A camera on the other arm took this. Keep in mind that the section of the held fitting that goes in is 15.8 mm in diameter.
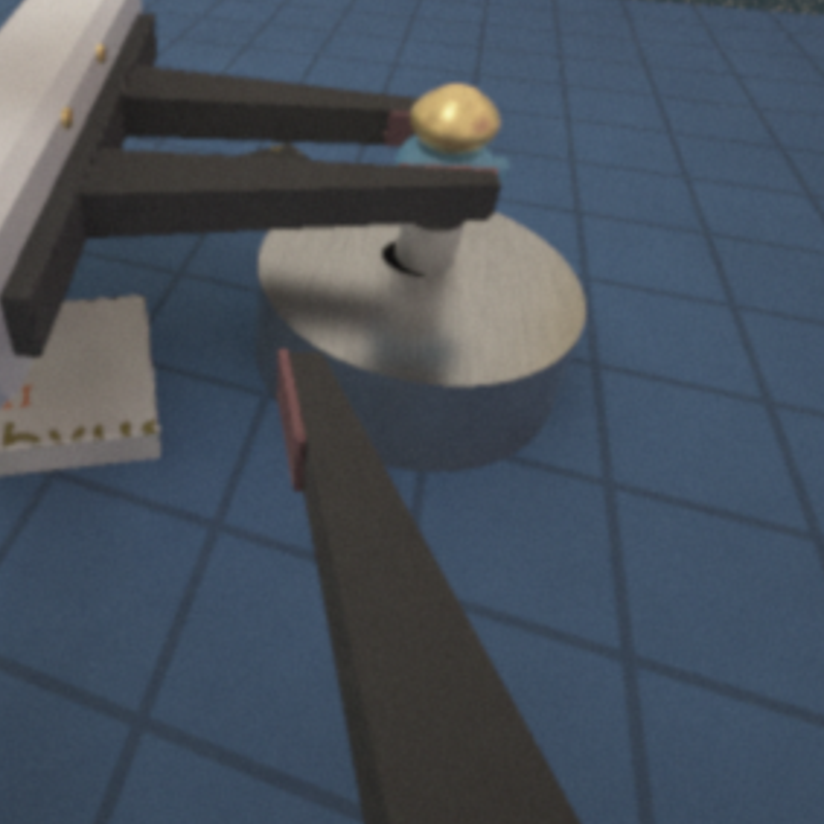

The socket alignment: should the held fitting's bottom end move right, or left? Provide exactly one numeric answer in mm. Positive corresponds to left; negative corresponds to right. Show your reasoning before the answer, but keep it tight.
Tip at (424,256), socket at (412,257)
Gap along the axis ≈ 0.6 mm
Pushed straight in, it lands at (424,258)
Its miss has a component of 11.6 px right
Scale that way ≈ 3.82 px/mm
Offset = 11.6 / 3.82 = 3.0 mm
Answer: +3.0
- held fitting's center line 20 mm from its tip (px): (437,196)
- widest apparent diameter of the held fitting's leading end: 58 px
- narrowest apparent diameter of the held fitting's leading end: 34 px
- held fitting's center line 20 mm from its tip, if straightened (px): (437,193)
